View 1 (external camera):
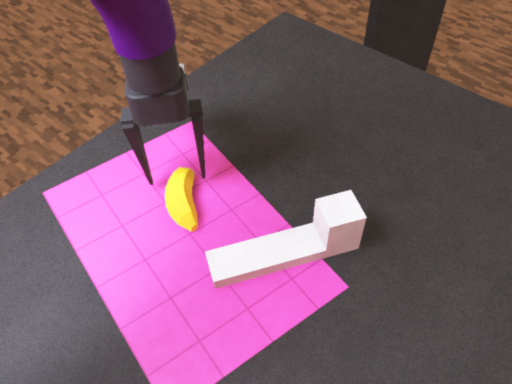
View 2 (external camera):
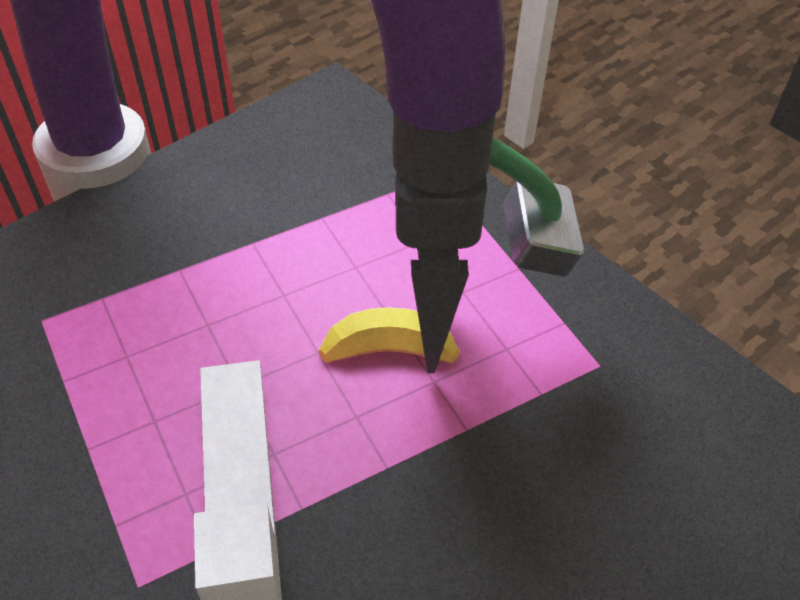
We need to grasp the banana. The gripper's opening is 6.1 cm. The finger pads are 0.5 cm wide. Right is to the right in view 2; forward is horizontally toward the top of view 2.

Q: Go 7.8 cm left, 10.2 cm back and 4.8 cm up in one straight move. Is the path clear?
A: No.
